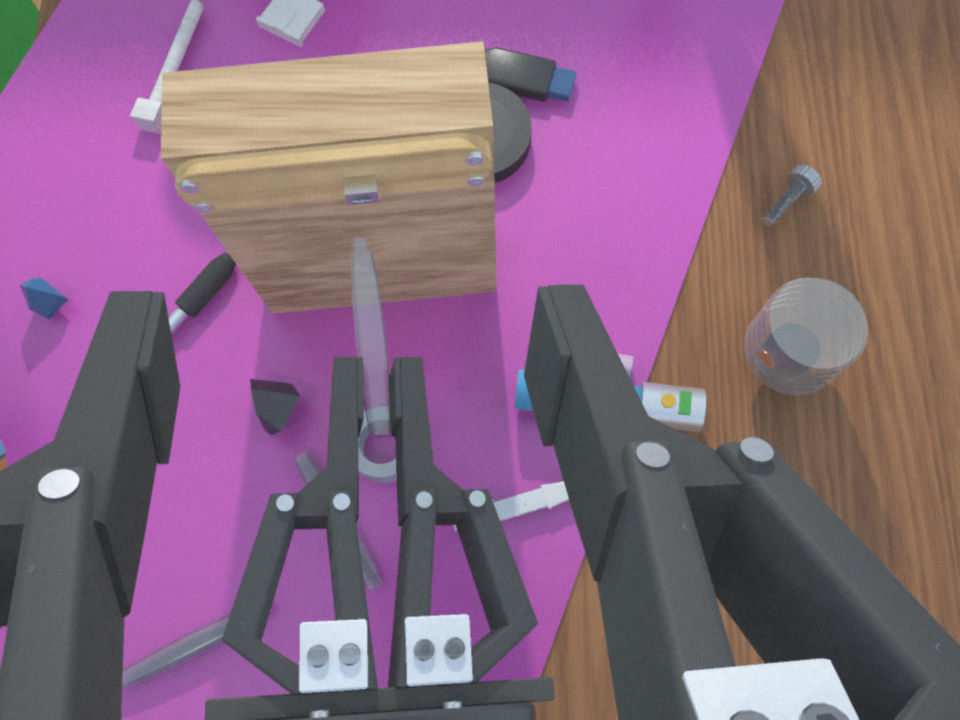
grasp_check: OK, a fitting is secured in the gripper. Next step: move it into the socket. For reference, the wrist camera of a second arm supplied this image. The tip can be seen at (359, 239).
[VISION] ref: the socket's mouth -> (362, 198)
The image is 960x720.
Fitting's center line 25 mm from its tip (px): (367, 313)
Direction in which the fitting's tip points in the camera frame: [-0.13, -0.96, 0.25]
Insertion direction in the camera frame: [-0.09, -0.95, 0.30]
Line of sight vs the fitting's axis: 67 degrees
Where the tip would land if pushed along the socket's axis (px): (357, 205)
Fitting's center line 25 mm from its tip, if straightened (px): (364, 312)

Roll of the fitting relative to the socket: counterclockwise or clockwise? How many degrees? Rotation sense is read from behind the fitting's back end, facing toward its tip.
Clockwise, 13 degrees

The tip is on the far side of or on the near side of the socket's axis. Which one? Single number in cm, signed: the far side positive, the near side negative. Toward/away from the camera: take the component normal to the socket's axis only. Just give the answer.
0.43

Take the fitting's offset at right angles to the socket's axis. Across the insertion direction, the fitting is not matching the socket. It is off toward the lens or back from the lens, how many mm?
Back from the lens, 4.3 mm.

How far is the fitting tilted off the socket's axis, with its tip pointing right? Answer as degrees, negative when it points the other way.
-3

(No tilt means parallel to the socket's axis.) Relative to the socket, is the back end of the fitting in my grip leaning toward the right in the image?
Yes

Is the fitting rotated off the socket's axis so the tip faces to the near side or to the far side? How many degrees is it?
Near side, 3 degrees

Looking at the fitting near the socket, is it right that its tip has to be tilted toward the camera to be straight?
No
